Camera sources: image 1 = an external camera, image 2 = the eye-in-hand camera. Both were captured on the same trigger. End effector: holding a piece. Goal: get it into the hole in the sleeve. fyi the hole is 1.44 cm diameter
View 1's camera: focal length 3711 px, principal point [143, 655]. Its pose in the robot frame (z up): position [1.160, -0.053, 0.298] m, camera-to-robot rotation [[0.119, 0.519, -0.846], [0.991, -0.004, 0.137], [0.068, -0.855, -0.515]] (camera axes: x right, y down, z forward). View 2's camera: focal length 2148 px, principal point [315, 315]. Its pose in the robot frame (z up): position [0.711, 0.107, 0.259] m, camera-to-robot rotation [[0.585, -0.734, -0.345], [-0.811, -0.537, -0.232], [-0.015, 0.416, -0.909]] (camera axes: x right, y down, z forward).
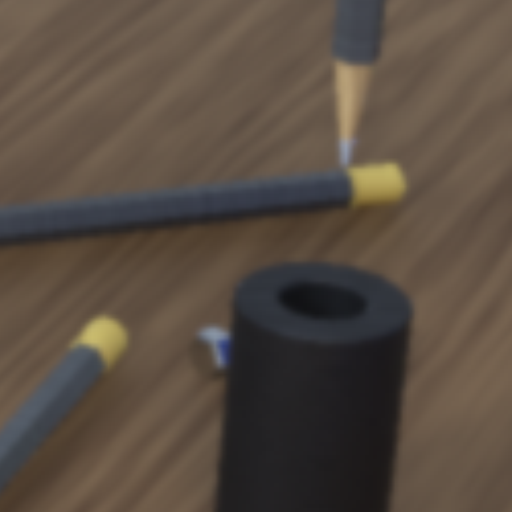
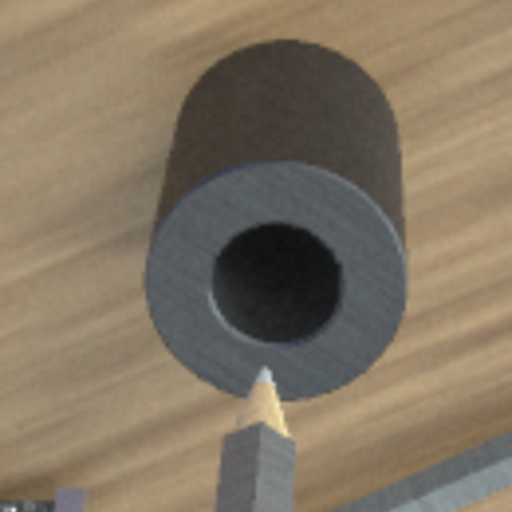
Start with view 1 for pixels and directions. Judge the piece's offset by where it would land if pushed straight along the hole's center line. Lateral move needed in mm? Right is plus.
-1.1 mm

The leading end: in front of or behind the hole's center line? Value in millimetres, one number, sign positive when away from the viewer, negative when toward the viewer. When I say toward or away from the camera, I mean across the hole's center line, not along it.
-0.5

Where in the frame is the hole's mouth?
[323, 299]

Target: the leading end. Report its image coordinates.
[344, 164]

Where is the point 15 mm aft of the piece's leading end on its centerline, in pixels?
[353, 74]

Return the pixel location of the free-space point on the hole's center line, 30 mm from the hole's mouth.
[341, 125]

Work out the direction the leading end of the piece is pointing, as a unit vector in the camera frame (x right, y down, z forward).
[-0.07, 0.86, 0.51]

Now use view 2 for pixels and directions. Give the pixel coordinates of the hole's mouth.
[276, 285]

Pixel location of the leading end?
[264, 371]

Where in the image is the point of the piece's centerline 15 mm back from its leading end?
[258, 442]

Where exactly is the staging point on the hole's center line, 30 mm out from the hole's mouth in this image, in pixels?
[266, 410]

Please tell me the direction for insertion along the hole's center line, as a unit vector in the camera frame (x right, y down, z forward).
[0.01, -0.42, 0.91]

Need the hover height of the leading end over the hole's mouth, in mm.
23.8 mm

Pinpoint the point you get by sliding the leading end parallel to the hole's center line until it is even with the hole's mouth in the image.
[272, 275]

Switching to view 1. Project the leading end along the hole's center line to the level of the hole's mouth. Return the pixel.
[330, 301]
